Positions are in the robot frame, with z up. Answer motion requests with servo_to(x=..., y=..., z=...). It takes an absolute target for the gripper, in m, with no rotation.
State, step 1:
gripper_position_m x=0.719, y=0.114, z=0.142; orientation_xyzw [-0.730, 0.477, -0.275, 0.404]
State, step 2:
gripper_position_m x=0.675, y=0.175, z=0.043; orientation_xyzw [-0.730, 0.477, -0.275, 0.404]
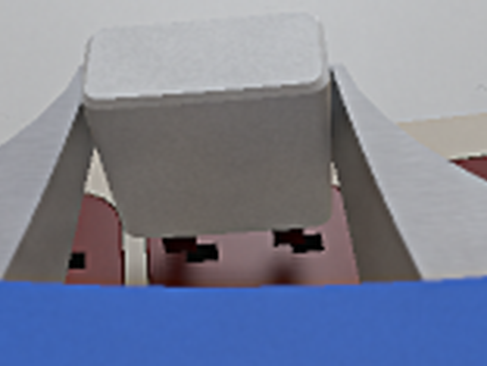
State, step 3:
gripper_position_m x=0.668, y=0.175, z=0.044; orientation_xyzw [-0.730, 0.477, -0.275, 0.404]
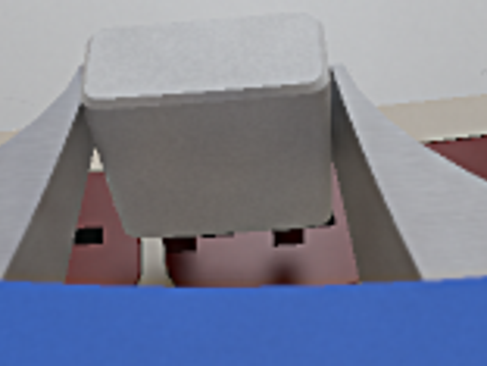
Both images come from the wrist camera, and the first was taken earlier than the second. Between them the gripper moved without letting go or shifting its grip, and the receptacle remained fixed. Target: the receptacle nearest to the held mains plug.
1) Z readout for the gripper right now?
0.044 m

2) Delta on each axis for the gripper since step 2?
x=-0.007, y=0.000, z=0.001
